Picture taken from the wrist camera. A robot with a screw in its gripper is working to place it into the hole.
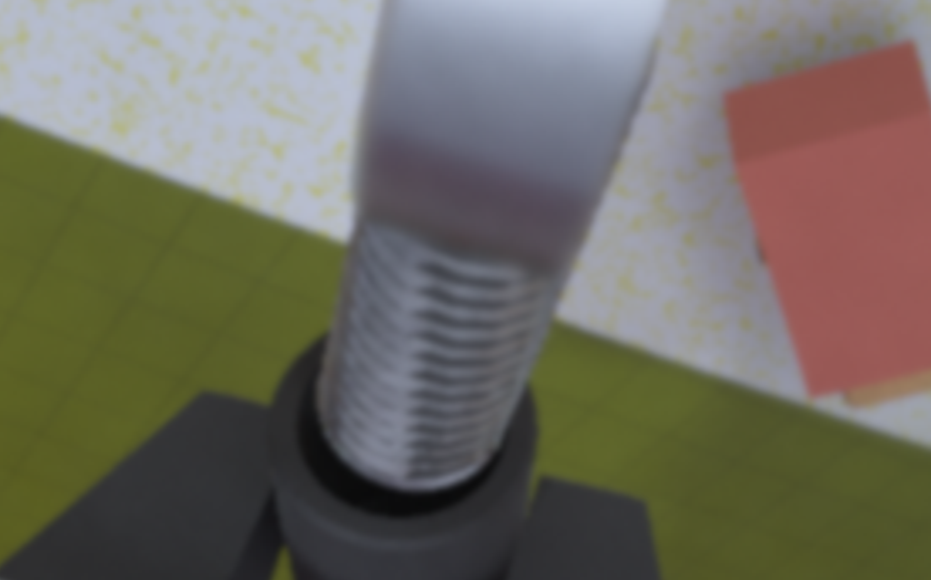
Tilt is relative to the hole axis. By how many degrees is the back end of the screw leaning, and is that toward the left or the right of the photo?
8.9°, toward the right.
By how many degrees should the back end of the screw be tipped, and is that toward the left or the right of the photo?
8.9°, toward the left.
